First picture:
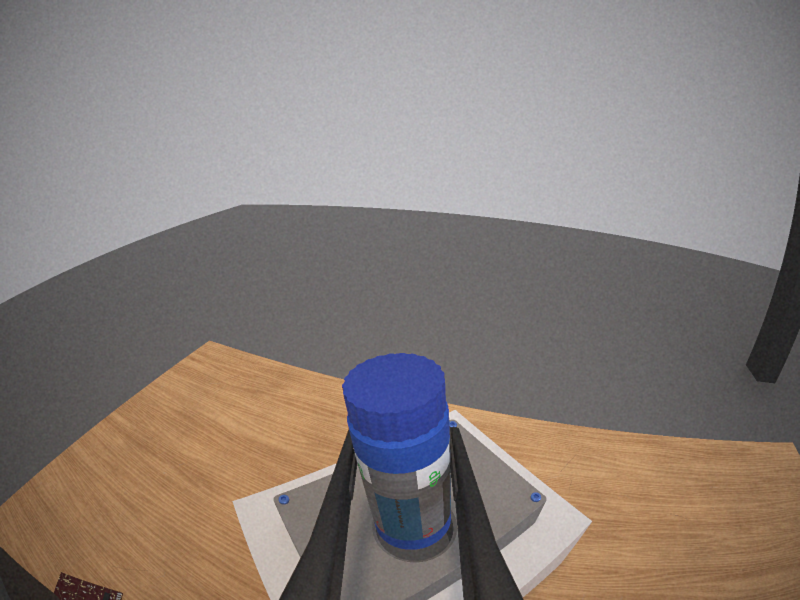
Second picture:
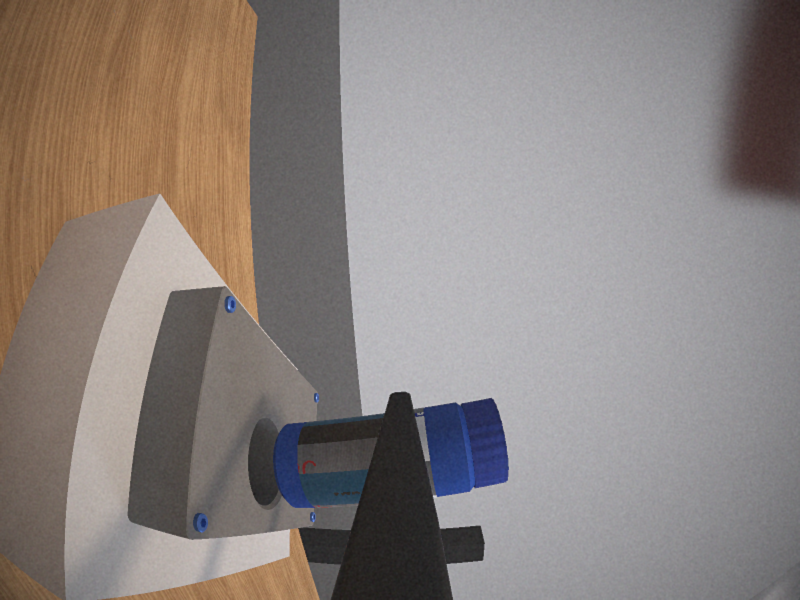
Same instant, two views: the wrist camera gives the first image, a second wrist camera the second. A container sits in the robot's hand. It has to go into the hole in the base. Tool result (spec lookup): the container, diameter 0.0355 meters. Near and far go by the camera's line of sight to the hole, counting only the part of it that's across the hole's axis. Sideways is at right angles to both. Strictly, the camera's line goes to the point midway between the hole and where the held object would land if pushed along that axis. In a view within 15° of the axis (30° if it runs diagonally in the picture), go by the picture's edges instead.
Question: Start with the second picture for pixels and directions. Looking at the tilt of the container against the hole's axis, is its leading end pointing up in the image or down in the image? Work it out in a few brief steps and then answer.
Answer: Leading end at [290, 465]
50 mm back along its center line: [411, 454]
If it were straight, that would be at [413, 466]
The difference has a component of 11.7 px up in the image
At about 2.52 px/mm, that's 11.7 / 2.52 = 4.6 mm
Its back end leans asin(4.6 / 50) = 5° that way, so its leading end points down in the image
=> Down
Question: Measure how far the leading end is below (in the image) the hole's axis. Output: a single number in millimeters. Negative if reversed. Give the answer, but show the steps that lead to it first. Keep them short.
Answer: Leading end at [290, 465], hole at [270, 462]
Gap along the axis ≈ 10.1 mm
Pushed straight in, it lands at [267, 464]
Its miss has a component of 2.5 px down in the image
Scale that way ≈ 2.31 px/mm
Offset = 2.5 / 2.31 = 1.1 mm
=> 1.1
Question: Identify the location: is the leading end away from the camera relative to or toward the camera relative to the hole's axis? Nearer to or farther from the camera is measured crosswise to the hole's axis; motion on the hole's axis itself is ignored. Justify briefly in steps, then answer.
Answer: The second picture: leading end at [290, 465], hole at [270, 462]
The first picture: leading end at [413, 519], hole at [414, 525]
Let g be the gap along the axis, d the offset away from the second picture's camera, and s the offset downward in the second picture
s ≈ 1.1 mm
In the second picture it looks 8.3 mm out along the axis: 0.92 g + 0.4 d = 8.3
In the first picture it looks -1.0 mm across the axis (right is positive): 0.74 d + 0.68 s = -1.0
Solving: g = 10.0 mm, d = -2.4 mm
=> Toward
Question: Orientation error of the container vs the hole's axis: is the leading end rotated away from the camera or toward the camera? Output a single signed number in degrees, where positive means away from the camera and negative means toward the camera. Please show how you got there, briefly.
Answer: If it were straight, the container would be seen about 69° from end-on
It's seen about 66° from end-on
Its back end leans 69 - 66 = 3° toward the camera, so its leading end points away from the camera
=> 3
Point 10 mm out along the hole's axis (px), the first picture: [415, 516]
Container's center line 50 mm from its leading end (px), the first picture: [402, 450]
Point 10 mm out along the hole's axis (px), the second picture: [291, 463]
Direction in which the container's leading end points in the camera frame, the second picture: [-0.98, 0.17, 0.05]
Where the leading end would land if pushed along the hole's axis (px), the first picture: [412, 529]
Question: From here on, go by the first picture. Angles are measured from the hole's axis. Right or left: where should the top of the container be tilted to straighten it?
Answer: right
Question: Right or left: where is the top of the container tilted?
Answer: left
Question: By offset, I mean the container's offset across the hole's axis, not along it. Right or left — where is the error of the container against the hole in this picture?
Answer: Left
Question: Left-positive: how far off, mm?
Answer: 1.0 mm
